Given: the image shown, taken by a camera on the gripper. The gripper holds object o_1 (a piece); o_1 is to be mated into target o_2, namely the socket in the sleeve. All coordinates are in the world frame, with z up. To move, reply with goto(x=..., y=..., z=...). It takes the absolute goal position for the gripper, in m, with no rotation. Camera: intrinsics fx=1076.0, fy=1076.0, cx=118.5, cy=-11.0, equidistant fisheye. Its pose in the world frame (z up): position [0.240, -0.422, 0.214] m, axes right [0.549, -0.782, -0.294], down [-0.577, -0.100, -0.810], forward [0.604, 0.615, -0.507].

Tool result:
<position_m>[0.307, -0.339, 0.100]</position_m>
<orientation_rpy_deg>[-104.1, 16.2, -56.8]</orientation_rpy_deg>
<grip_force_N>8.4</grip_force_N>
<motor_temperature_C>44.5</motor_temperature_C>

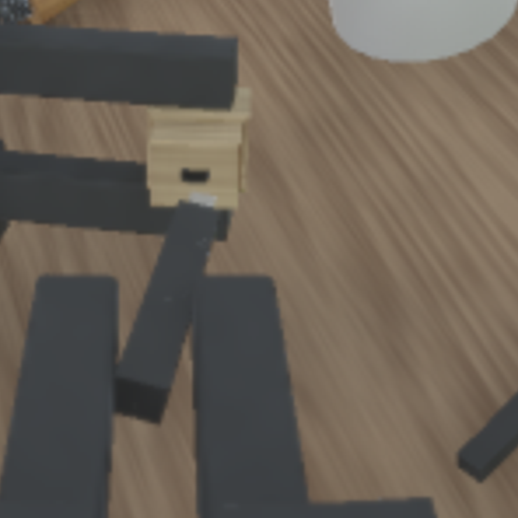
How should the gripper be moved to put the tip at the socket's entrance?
goto(x=0.314, y=-0.332, z=0.097)
